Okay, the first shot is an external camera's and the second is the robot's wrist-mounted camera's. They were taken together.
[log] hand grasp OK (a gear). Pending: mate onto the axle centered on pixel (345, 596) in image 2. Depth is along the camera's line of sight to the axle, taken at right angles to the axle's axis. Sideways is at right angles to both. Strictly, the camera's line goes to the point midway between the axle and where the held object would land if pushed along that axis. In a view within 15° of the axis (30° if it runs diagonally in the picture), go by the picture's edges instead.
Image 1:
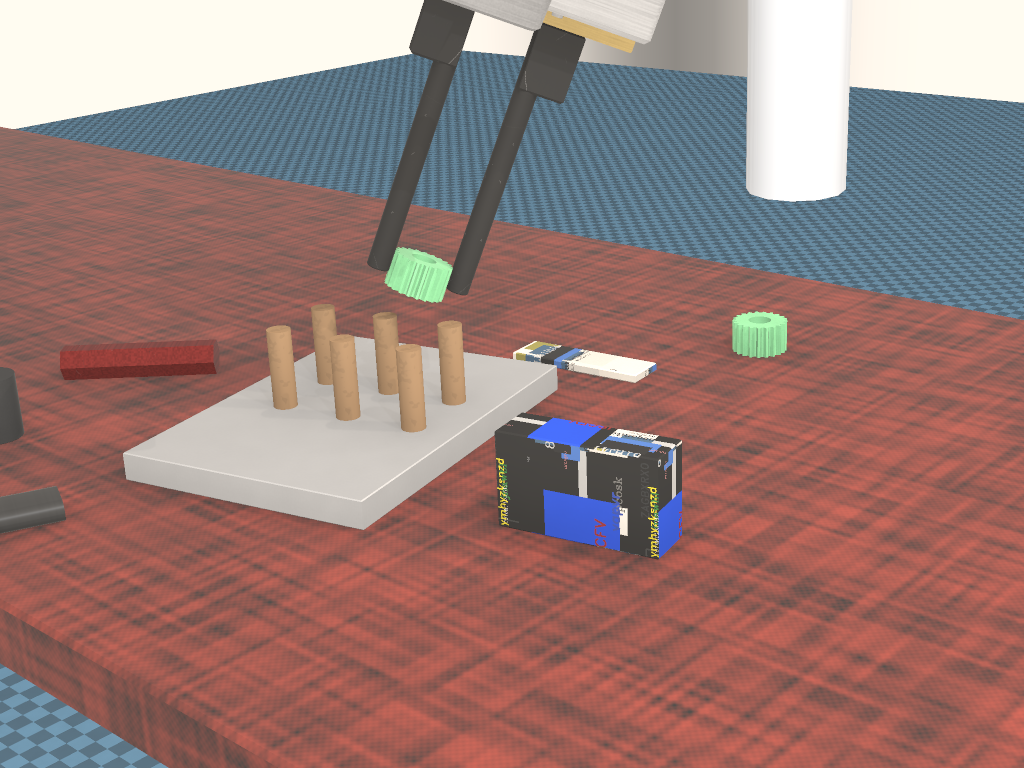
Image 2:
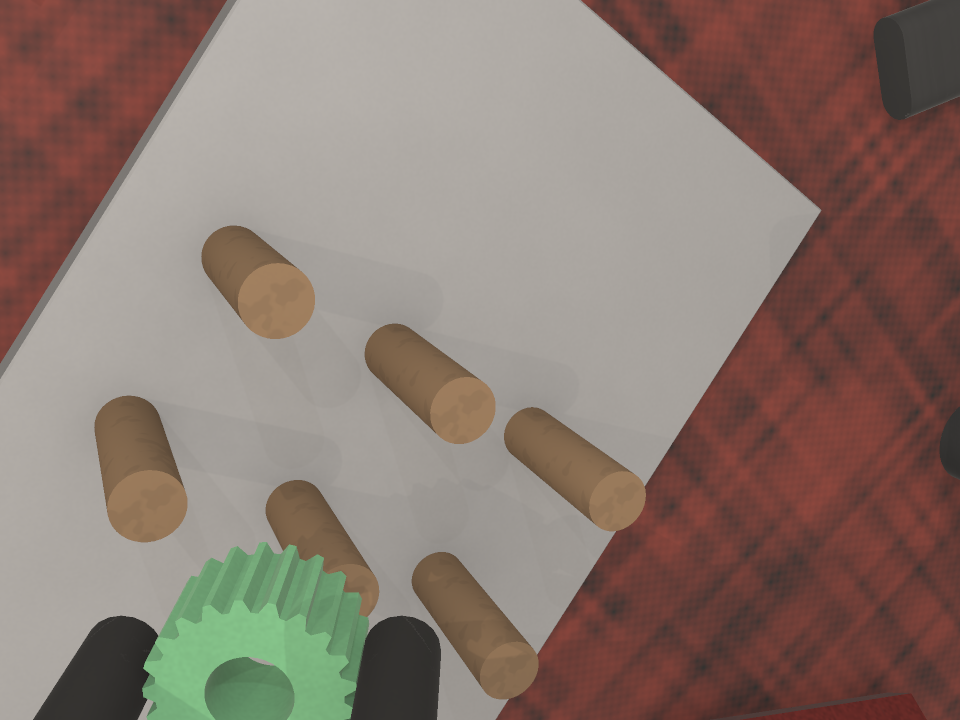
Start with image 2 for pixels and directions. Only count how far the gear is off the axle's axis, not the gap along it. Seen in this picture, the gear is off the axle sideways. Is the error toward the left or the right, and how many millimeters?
Toward the left, 11.6 mm

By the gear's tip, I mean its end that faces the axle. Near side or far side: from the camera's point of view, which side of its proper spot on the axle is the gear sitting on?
Near side

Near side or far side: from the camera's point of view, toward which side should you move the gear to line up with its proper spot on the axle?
Far side

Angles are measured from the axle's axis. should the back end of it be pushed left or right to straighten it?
right

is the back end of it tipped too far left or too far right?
left

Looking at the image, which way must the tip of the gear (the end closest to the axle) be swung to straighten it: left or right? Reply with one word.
left
